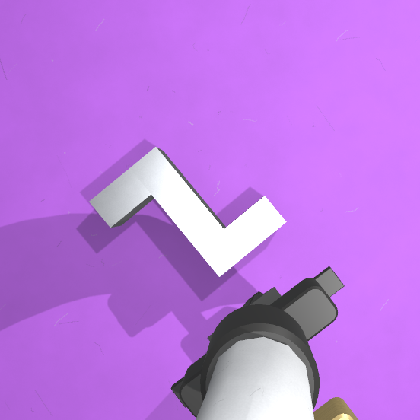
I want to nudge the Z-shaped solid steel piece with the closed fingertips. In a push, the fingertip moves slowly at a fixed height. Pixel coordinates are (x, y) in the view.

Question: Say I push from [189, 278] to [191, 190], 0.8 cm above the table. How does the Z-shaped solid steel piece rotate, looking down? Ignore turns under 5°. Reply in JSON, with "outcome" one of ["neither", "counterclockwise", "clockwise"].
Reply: {"outcome": "counterclockwise"}
